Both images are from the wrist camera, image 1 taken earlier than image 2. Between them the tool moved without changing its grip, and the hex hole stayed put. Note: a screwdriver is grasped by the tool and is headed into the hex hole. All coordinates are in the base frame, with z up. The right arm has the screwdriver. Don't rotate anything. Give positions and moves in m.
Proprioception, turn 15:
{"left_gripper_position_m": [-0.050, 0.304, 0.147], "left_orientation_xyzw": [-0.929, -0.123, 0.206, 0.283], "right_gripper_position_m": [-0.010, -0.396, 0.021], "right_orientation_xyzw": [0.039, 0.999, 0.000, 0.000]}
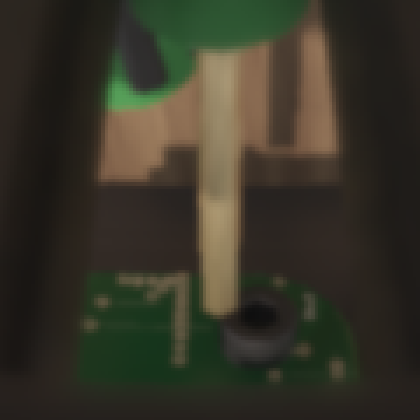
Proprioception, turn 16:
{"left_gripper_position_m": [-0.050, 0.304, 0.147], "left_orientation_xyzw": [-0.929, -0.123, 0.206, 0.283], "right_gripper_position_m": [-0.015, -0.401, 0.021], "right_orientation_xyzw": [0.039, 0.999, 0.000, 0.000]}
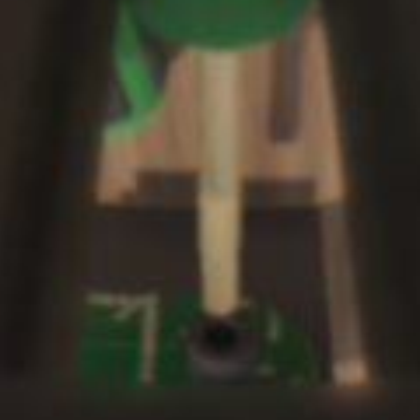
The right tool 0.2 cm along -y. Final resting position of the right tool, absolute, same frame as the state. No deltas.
[-0.015, -0.403, 0.021]
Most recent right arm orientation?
[0.039, 0.999, 0.000, 0.000]
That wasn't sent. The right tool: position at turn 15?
[-0.010, -0.396, 0.021]
